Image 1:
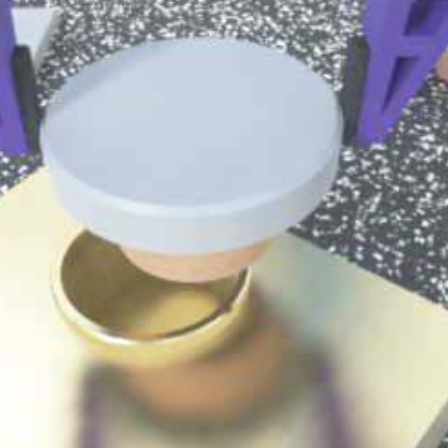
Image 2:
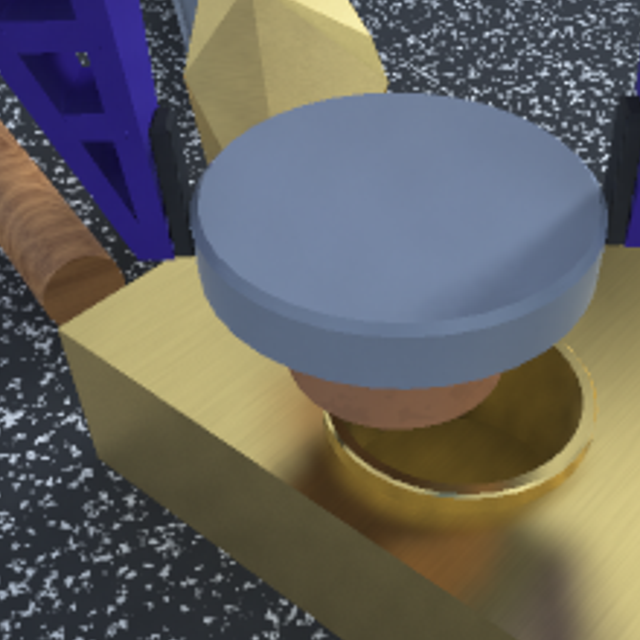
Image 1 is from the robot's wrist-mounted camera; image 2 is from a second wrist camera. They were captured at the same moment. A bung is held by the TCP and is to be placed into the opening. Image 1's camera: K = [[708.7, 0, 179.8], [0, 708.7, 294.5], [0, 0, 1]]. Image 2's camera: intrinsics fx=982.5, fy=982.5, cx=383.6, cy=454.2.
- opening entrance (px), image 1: (149, 264)
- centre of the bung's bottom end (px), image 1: (195, 224)
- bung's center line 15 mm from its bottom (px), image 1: (192, 156)
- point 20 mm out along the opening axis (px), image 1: (139, 179)
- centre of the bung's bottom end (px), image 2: (395, 350)
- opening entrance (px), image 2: (459, 390)
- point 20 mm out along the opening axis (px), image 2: (469, 273)
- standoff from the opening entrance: 8.4 mm
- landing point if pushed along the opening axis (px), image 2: (394, 396)
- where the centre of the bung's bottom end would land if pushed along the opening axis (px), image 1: (197, 257)

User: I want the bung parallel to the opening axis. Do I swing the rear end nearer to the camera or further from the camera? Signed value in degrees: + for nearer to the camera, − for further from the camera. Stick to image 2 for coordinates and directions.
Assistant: 0.0

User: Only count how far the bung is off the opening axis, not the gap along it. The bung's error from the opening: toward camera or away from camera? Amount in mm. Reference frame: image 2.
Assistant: Toward camera, 1.8 mm.

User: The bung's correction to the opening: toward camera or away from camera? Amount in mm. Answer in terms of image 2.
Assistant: Away from camera, 1.8 mm.

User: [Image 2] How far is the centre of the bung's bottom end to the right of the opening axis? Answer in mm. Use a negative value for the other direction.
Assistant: -8.8
